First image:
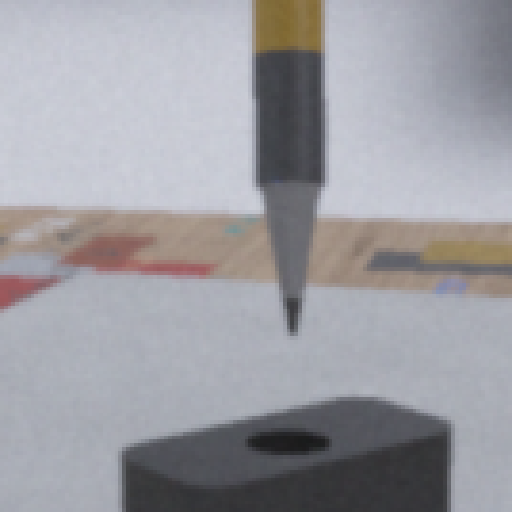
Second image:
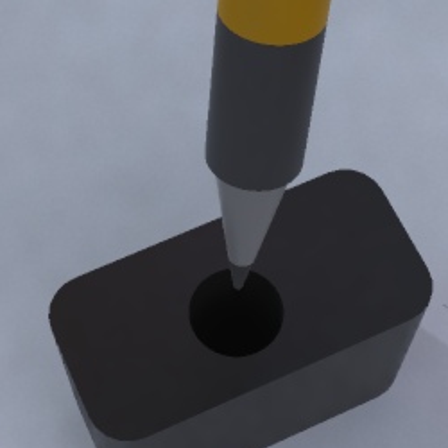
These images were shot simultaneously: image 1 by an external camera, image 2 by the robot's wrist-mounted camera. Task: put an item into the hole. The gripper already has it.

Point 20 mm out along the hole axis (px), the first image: [288, 345]
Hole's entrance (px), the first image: [288, 442]
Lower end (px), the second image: [237, 285]
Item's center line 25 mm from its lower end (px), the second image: [251, 178]
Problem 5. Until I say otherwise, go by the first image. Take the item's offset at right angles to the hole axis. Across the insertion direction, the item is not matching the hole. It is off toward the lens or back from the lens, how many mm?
Toward the lens, 4.1 mm.
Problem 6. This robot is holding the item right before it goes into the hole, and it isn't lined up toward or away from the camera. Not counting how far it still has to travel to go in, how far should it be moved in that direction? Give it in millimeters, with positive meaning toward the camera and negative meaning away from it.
-4.1 mm
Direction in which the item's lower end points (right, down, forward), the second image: [-0.06, 0.67, 0.74]
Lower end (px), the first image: [292, 336]
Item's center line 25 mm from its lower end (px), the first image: [291, 210]
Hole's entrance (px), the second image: [236, 311]
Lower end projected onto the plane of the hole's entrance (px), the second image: [235, 333]
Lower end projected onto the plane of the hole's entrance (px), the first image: [292, 448]
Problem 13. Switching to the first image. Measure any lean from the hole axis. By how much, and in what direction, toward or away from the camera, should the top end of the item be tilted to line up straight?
18° toward the camera
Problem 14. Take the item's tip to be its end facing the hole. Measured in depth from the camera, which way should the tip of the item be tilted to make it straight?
Away from the camera
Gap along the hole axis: 22.9 mm
